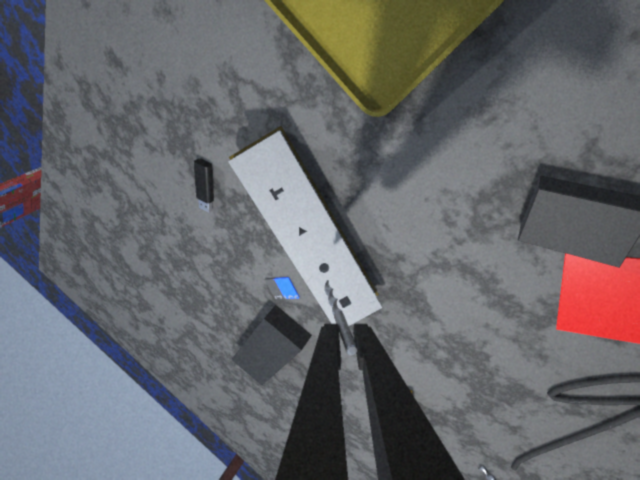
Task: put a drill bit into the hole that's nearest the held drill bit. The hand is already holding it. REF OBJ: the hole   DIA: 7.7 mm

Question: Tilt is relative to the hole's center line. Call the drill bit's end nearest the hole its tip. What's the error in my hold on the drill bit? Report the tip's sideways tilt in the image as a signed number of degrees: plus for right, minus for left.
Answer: -3°

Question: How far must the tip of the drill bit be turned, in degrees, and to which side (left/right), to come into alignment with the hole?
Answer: 3 degrees, right

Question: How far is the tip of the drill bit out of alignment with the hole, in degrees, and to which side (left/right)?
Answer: 3 degrees, left

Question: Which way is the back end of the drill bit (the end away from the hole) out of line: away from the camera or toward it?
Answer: Away from the camera

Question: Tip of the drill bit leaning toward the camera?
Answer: Yes
